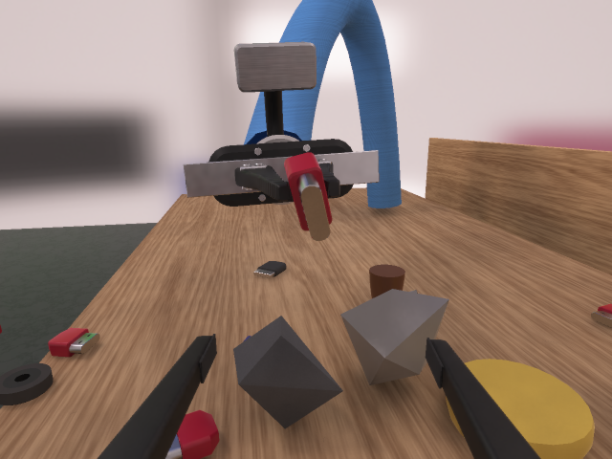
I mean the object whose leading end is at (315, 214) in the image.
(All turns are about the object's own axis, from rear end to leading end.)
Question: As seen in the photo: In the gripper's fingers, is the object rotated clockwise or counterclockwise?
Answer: counterclockwise

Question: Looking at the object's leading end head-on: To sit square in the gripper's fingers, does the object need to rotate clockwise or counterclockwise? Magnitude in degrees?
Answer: 12 degrees clockwise

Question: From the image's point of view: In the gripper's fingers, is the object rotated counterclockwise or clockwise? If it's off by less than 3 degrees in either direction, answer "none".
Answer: counterclockwise
